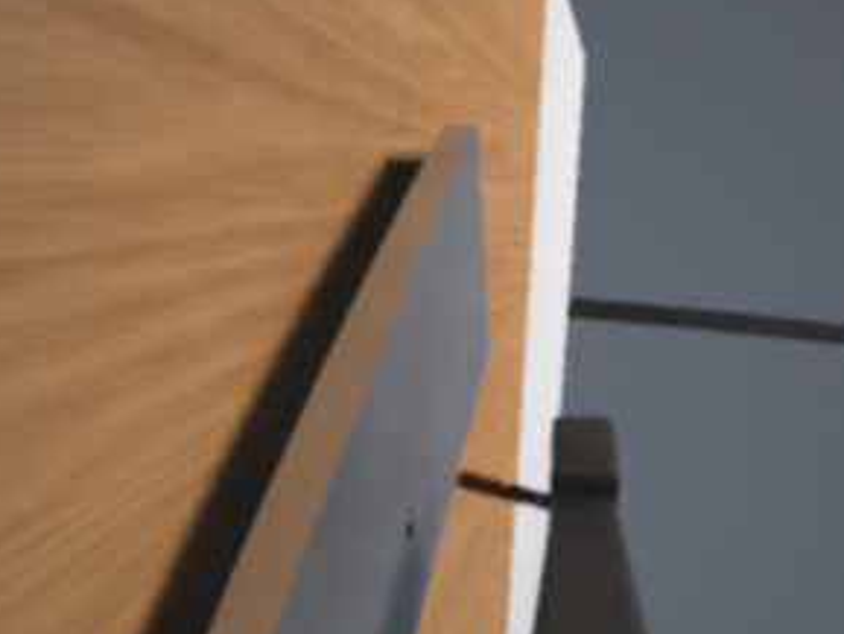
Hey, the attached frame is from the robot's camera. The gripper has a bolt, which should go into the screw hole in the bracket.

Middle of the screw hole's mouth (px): [410, 525]
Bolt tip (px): [458, 477]
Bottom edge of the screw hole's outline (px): [408, 543]
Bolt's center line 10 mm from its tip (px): [528, 496]
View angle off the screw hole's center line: 76.7 degrees
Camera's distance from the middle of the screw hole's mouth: 10.2 cm
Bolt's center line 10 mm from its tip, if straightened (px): [530, 485]
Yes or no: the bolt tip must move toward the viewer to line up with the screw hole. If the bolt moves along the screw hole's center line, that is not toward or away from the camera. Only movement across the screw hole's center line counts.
Yes
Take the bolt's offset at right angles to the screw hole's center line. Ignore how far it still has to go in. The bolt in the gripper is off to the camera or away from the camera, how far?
Away from the camera, 11.1 mm.
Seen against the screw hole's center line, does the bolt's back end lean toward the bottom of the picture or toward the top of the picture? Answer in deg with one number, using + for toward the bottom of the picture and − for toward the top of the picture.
+9.2
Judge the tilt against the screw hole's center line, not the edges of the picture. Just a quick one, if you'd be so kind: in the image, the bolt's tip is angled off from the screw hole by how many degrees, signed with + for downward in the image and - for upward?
-9.2°
